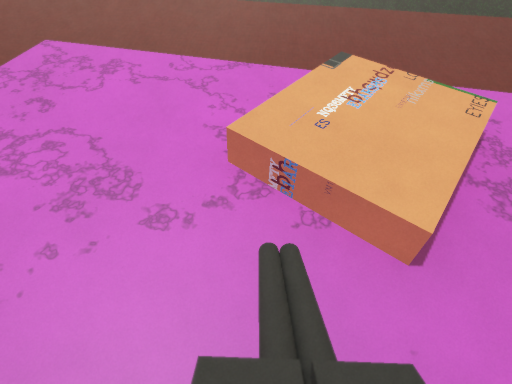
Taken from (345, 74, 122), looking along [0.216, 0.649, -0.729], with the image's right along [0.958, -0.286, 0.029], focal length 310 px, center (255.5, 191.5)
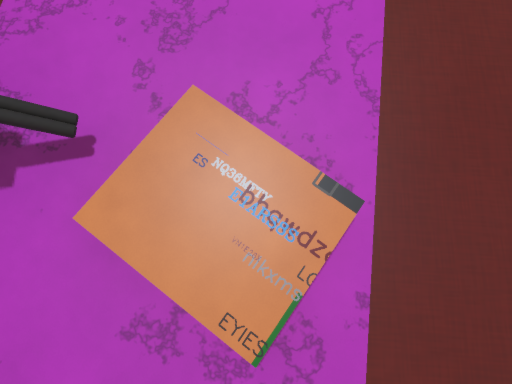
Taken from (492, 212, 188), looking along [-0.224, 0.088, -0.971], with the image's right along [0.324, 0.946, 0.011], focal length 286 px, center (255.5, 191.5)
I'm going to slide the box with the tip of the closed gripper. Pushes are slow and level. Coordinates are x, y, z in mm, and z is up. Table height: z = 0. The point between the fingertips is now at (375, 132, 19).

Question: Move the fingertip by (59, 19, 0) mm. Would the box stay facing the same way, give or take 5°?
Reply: No.
